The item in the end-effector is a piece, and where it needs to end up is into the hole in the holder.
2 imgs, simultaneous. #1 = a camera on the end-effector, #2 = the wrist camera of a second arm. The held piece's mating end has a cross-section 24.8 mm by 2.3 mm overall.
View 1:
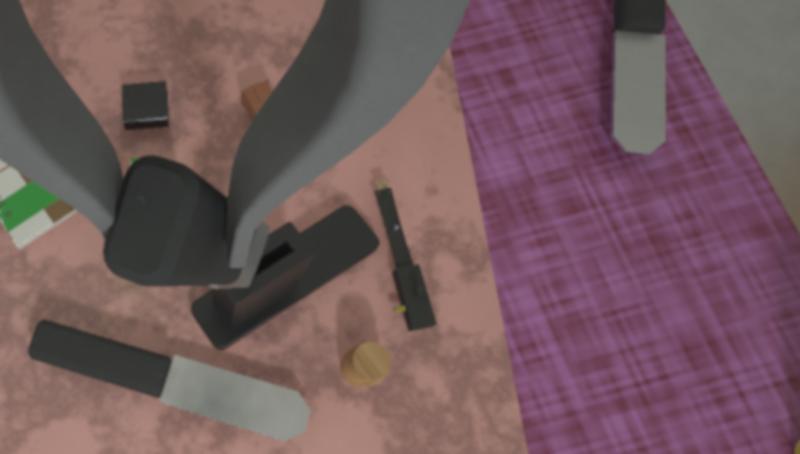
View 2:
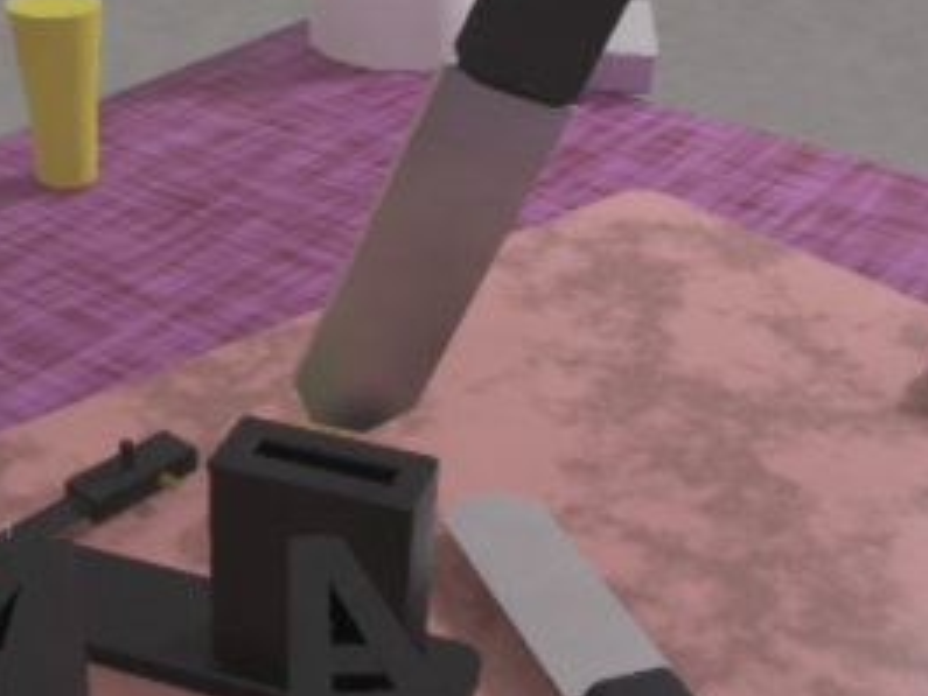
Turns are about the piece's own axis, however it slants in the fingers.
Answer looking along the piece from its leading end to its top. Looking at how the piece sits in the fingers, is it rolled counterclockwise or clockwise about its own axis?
counterclockwise
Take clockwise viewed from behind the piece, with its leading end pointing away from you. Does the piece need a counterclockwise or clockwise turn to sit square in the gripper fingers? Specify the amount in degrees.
counterclockwise, 20 degrees
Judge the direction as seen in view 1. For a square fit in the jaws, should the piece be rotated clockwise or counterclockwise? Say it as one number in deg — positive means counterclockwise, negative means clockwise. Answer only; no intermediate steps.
20
